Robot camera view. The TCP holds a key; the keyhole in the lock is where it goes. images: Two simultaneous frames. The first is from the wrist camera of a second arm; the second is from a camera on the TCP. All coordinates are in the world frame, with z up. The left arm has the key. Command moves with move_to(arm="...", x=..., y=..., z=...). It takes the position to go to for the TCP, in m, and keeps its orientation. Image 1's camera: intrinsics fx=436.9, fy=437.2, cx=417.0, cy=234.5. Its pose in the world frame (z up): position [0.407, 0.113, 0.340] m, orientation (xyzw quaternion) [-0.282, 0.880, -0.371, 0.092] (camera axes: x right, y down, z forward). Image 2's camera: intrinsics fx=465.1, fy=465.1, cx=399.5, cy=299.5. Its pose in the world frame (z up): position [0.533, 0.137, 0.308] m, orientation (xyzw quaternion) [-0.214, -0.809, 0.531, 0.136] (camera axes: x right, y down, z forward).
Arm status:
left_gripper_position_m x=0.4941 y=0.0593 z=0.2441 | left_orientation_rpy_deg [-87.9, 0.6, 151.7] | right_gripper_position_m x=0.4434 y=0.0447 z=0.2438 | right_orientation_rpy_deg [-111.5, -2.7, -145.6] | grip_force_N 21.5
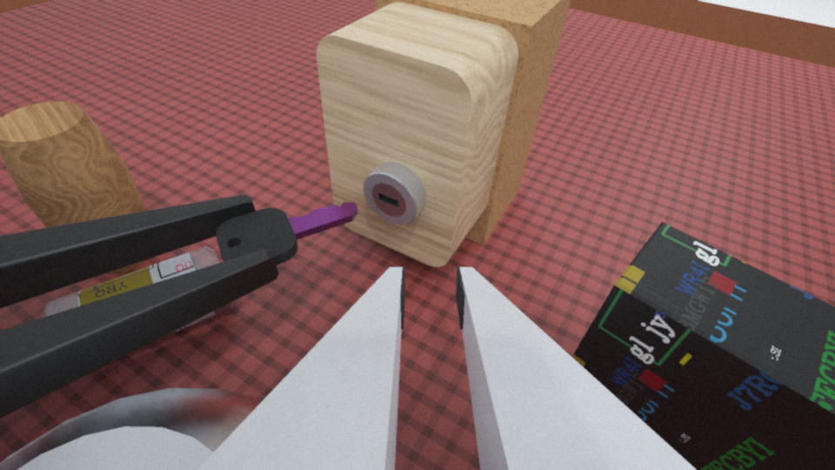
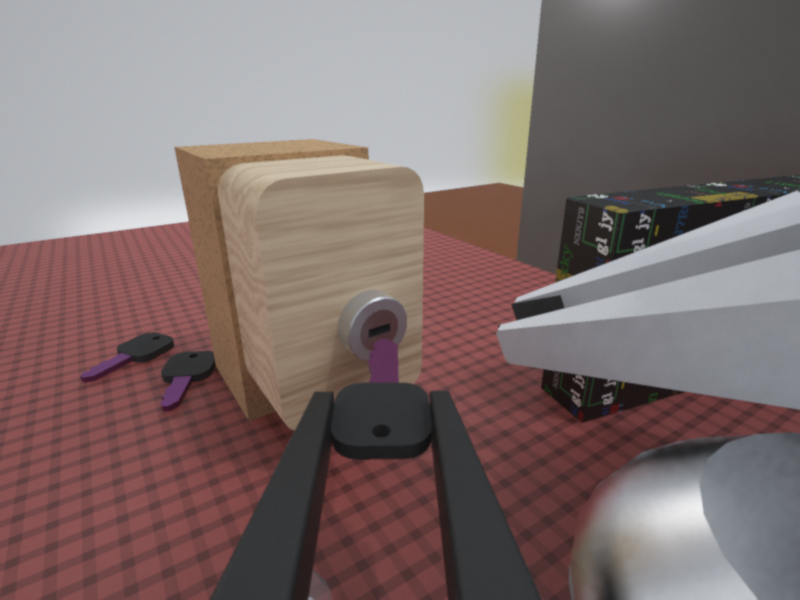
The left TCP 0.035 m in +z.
move_to(arm="left", x=0.4941, y=0.0593, z=0.2791)
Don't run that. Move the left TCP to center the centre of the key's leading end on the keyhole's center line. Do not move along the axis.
move_to(arm="left", x=0.4887, y=0.0588, z=0.2418)
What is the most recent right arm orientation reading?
[-111.5, -2.7, -145.6]
